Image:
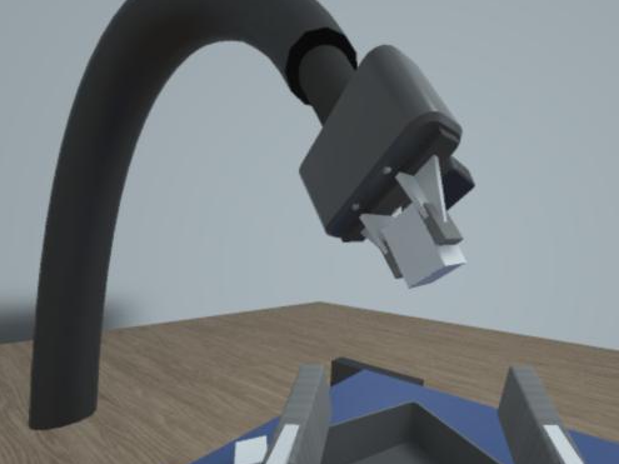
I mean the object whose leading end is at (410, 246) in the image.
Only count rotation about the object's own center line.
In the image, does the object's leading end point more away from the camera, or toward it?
Toward
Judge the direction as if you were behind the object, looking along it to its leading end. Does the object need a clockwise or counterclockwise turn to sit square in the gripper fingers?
Clockwise
